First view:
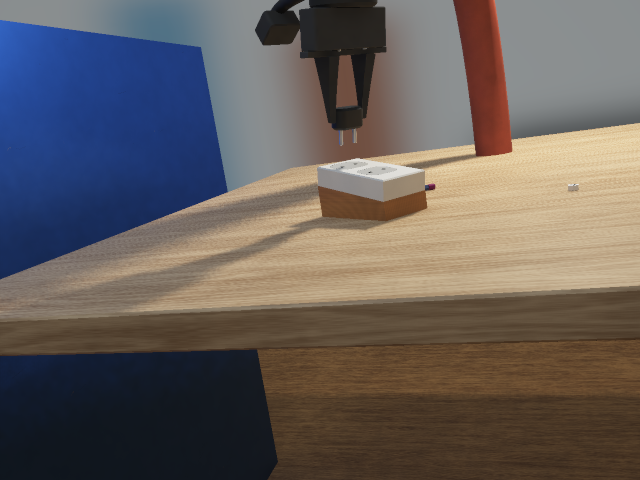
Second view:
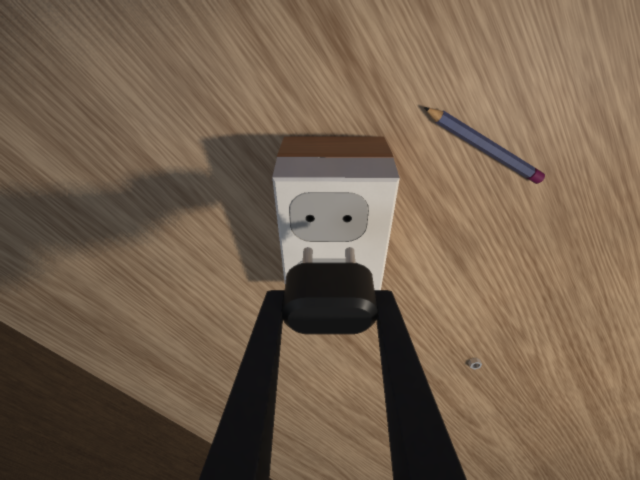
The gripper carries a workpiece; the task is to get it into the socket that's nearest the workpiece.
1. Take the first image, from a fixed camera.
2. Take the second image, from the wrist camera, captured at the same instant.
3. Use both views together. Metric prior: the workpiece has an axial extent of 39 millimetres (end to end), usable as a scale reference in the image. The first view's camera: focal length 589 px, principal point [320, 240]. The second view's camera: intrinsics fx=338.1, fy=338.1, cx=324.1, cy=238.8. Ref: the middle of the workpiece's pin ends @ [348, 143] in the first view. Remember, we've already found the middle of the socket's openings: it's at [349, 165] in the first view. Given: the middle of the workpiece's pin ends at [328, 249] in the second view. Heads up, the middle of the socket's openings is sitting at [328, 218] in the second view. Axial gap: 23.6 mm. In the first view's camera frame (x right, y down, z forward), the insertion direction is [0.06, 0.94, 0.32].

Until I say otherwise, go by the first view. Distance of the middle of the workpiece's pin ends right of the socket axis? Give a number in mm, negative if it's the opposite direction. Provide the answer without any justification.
-0.1

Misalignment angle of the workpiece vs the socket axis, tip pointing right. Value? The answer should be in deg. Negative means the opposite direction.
0
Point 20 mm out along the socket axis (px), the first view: [348, 147]
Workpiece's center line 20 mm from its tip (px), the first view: [347, 125]
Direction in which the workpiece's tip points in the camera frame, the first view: [0.05, 0.95, 0.32]
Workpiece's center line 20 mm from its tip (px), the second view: [329, 282]
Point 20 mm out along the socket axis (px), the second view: [328, 244]
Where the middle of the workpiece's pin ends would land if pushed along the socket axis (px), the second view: [328, 218]
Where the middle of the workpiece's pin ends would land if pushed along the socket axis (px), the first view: [348, 165]
